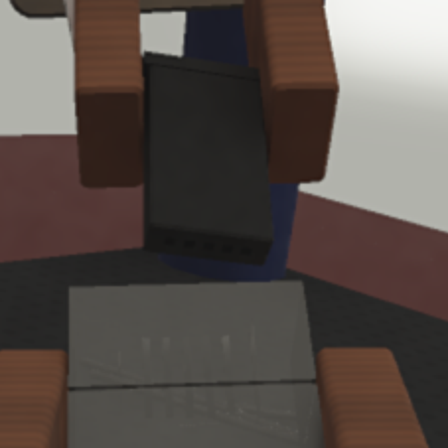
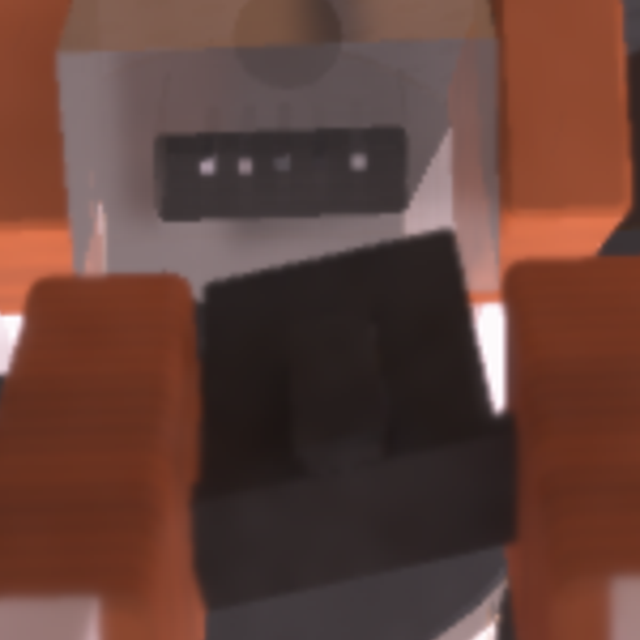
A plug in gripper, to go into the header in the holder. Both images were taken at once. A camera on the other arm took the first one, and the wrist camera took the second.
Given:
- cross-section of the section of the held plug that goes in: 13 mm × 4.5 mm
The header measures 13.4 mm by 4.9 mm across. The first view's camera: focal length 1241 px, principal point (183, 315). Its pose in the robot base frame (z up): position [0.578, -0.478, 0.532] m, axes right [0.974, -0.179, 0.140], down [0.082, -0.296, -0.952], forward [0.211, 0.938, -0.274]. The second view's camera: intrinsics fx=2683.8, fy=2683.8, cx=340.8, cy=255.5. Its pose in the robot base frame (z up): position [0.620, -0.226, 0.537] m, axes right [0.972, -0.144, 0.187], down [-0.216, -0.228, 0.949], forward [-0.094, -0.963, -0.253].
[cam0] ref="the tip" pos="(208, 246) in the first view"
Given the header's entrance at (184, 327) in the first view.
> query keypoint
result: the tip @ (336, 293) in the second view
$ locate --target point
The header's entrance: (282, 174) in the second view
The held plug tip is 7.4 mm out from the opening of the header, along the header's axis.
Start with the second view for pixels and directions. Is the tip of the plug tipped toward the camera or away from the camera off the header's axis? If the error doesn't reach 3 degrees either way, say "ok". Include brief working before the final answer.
If it were straight, the plug would be seen about 23° from end-on
It's seen about 21° from end-on
Its rear end leans 23 - 21 = 2° toward the camera, so its tip points away from the camera
So: ok

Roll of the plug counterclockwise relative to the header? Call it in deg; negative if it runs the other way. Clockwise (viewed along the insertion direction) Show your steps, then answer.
Across its tip, its midline runs from (211, 321) to (462, 264)
Matched to the header, that would run from (208, 299) to (465, 287)
So it's rolled about 11° counterclockwise
So: 11

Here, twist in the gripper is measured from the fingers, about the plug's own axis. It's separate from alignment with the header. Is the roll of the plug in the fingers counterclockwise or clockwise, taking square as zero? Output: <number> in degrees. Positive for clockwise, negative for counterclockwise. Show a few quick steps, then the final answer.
Across its tip, its midline runs from (211, 321) to (462, 264)
Square in the fingers, that would run from (208, 299) to (465, 287)
So it's rolled about 11° counterclockwise
So: -11

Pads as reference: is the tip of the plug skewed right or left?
left

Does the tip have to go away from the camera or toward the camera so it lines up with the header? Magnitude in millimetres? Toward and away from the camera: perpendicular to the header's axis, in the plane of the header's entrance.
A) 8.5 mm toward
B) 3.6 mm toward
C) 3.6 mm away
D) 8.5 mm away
B

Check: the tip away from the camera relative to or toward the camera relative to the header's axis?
away

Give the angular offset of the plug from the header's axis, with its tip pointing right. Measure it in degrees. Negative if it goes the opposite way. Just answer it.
-2

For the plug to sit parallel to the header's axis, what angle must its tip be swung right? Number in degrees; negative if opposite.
2
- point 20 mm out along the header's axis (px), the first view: (175, 182)
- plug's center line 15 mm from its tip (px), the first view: (204, 144)
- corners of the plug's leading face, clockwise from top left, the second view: (201, 281), (453, 223), (471, 305), (222, 361)
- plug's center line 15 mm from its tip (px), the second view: (349, 412)
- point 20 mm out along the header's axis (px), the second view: (275, 326)
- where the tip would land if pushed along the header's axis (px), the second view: (336, 239)
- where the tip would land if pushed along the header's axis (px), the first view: (212, 304)

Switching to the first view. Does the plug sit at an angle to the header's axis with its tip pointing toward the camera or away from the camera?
toward

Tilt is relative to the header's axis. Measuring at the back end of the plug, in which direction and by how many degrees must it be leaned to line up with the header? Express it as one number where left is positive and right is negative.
+2°
